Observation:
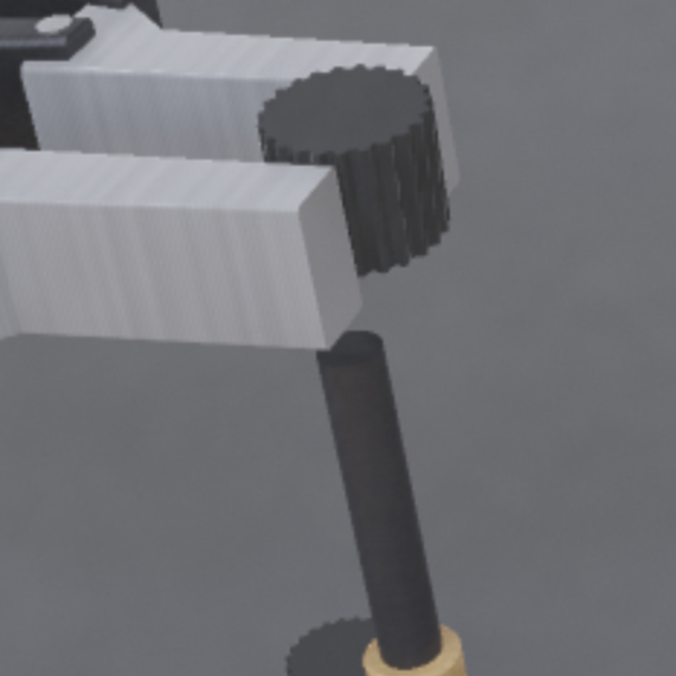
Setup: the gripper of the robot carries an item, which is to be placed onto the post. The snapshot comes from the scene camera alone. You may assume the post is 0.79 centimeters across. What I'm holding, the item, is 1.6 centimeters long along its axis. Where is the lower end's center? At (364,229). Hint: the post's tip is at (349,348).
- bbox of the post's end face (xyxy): [315, 330, 383, 367]
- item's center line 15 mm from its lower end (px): (346,118)
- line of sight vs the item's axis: 58°
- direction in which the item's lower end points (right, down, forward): [0.11, 0.85, 0.52]
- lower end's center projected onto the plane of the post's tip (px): (380,308)

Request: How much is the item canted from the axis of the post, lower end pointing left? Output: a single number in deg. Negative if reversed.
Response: 1

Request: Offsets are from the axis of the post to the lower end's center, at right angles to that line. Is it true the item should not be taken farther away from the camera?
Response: Yes

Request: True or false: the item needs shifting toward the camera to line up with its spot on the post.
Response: True

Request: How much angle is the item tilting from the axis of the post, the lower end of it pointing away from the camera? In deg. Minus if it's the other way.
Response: 4

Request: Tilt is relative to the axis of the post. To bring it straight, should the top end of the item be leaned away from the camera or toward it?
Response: Lean it 4 degrees away from the camera.
